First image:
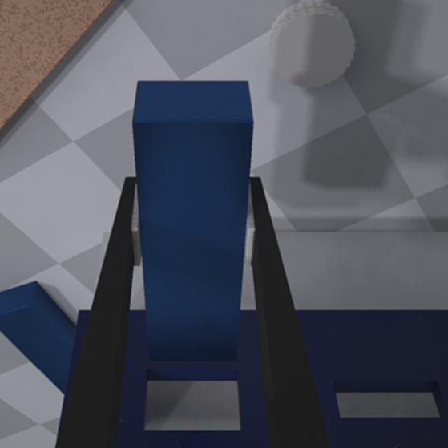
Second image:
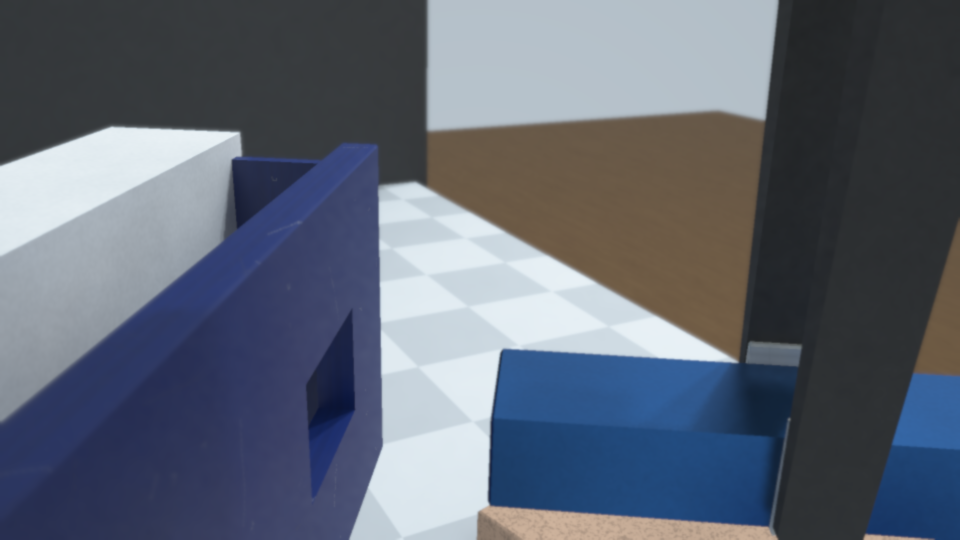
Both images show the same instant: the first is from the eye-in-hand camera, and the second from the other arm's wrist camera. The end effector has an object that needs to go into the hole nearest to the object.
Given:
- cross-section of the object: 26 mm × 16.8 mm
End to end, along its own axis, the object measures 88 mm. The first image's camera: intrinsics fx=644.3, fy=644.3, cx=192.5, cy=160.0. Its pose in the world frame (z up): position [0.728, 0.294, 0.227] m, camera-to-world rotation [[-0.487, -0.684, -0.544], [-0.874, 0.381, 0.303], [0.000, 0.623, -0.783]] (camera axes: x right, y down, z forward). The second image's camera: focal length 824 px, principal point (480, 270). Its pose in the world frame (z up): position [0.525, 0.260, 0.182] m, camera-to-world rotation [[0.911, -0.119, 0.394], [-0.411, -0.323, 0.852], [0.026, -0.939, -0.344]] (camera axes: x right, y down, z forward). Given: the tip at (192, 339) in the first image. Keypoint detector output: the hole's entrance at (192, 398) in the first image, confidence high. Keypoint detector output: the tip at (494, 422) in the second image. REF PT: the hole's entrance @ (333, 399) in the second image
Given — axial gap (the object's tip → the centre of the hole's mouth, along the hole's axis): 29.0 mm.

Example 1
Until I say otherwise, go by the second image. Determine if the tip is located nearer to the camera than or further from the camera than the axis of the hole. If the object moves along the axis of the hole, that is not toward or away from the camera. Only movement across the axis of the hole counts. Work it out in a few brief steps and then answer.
The second image: tip at (494, 422), hole at (333, 399)
The first image: tip at (192, 339), hole at (192, 398)
Let g be the gap along the axis, d the offset away from the second image's camera, and s the offset downward in the second image
s ≈ 2.2 mm
In the second image it looks 28.4 mm out along the axis: 0.97 g + 0.23 d = 28.4
In the first image it looks 0.2 mm across the axis (right is positive): -0.86 d + 0.5 s = 0.2
Solving: g = 29.0 mm, d = 1.0 mm
=> further
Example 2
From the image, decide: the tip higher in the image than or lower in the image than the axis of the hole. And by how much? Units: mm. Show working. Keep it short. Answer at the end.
Tip at (494, 422), hole at (333, 399)
Gap along the axis ≈ 29.0 mm
Pushed straight in, it lands at (333, 411)
Its miss has a component of 12.3 px toward the bottom of the picture
Scale that way ≈ 5.64 px/mm
Offset = 12.3 / 5.64 = 2.2 mm
=> 2.2 mm lower
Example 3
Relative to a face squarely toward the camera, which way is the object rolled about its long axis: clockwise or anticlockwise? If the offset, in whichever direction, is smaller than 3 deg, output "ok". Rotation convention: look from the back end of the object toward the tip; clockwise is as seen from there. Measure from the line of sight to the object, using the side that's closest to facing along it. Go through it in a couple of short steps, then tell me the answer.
Across its tip, its midline runs from (492, 459) to (495, 383)
Square to the camera, that would run from (491, 466) to (496, 378)
So it's rolled about 31° anticlockwise
=> anticlockwise
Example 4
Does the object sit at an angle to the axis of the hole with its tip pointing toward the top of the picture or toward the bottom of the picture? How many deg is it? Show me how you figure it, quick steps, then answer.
Tip at (494, 422)
50 mm back along its center line: (781, 441)
If it were straight, that would be at (781, 441)
The difference has a component of 0.3 px toward the bottom of the picture
At about 5.87 px/mm, that's 0.3 / 5.87 = 0.1 mm
Its back end leans asin(0.1 / 50) = 0° that way
=> 0 deg
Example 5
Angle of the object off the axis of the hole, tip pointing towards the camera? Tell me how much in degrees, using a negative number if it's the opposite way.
0
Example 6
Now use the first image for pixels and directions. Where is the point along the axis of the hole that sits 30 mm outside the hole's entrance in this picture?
(192, 343)
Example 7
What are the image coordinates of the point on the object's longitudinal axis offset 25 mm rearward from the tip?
(192, 285)
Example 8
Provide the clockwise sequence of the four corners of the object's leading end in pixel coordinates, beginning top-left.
(153, 318), (232, 318), (234, 360), (151, 360)
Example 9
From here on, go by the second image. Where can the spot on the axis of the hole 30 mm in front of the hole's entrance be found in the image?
(500, 409)
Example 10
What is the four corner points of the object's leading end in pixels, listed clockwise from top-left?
(499, 352), (497, 424), (487, 501), (490, 419)
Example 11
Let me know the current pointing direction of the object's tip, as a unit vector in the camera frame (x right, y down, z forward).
[-1.00, -0.05, 0.07]
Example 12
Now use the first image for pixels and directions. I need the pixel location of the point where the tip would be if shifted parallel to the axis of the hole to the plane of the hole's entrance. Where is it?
(192, 391)
